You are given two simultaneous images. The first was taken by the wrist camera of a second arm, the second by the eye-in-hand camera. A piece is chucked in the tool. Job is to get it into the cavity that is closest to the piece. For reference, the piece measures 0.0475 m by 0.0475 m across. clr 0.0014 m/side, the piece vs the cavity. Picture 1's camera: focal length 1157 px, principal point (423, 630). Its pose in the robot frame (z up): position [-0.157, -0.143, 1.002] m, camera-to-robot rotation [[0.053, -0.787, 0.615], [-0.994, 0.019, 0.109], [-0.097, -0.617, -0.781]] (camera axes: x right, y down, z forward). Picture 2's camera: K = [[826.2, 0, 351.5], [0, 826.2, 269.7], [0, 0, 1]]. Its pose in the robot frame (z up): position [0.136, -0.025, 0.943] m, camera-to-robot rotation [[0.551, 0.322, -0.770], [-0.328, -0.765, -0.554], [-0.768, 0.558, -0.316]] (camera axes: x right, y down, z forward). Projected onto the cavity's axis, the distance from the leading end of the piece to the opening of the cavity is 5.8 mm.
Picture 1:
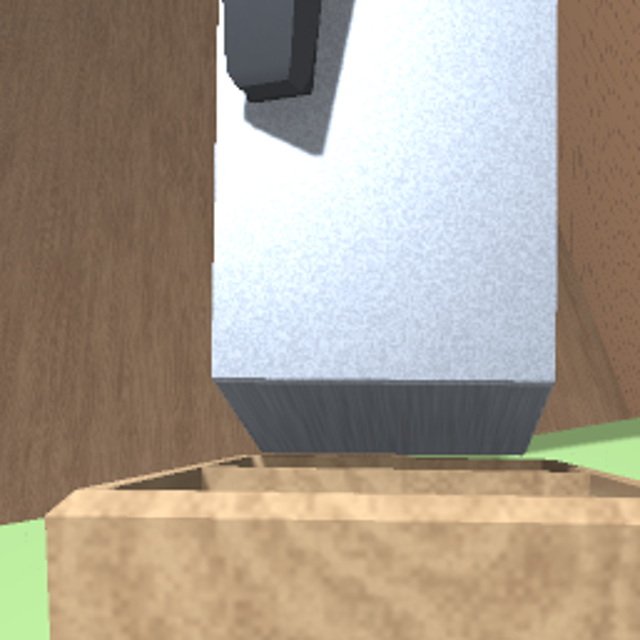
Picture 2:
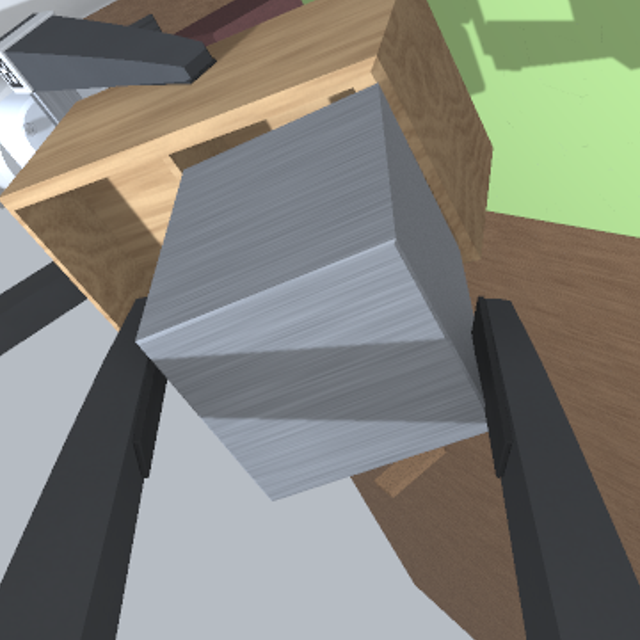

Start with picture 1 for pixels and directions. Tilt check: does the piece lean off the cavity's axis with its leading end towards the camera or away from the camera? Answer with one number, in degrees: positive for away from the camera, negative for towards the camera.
-13.4
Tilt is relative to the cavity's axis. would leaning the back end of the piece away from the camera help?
no
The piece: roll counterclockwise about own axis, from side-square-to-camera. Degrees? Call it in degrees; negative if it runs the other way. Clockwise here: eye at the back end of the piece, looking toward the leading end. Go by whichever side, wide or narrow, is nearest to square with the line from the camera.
-2.0
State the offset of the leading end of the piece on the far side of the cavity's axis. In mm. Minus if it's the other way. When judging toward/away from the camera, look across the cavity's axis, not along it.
7
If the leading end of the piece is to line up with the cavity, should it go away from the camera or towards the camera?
Towards
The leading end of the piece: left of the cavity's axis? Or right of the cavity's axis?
Left
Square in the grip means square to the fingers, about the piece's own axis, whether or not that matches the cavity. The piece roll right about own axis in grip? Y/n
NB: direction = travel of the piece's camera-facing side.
Yes
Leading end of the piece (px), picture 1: (388, 423)
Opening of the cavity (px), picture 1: (397, 462)
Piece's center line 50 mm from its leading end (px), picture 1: (392, 115)
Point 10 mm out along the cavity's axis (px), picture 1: (398, 395)
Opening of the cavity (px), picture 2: (308, 207)
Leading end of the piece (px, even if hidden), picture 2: (326, 209)
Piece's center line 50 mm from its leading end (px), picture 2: (326, 358)
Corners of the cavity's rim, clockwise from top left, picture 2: (168, 154), (353, 87), (445, 257), (274, 300)
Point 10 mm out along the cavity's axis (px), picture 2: (299, 233)
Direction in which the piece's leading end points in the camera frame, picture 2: [-0.02, -0.60, 0.80]
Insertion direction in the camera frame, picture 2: [0.19, -0.67, 0.72]
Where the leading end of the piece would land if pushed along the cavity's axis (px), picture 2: (331, 194)
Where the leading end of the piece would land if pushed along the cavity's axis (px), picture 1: (388, 461)
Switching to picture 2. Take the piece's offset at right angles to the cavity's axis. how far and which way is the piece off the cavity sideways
4 mm right
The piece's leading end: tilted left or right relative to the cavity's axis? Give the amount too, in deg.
Left, 9.6°
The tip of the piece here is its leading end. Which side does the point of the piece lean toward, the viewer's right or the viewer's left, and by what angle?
The viewer's left, 9.6°
